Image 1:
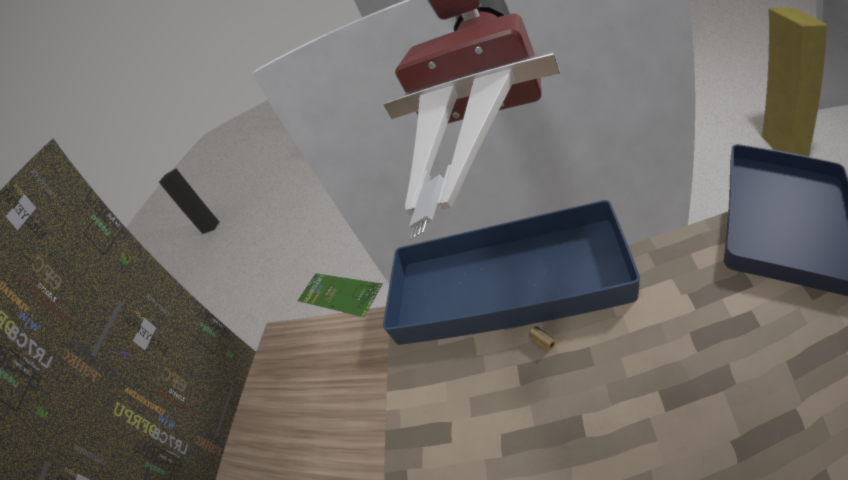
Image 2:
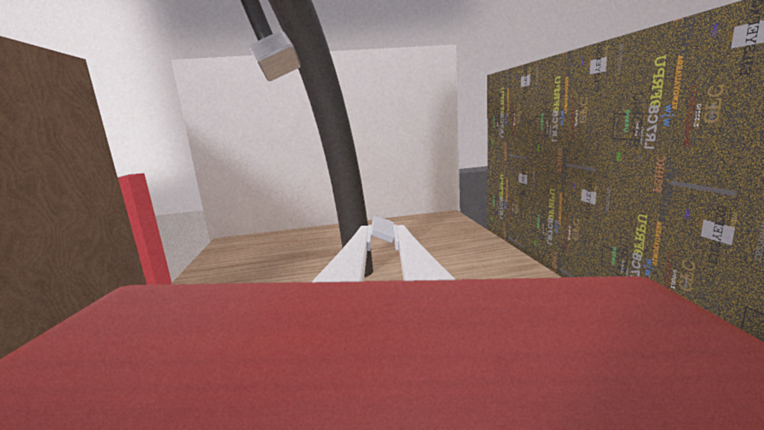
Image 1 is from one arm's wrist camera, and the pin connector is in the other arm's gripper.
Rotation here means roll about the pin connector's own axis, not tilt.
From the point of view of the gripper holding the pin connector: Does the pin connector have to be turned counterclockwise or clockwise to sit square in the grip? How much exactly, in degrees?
22° counterclockwise

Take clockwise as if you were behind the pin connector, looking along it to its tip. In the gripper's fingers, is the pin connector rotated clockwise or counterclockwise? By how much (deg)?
22° clockwise

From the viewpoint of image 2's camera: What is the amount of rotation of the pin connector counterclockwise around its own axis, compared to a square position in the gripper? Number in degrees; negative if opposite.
-22

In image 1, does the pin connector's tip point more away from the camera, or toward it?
toward
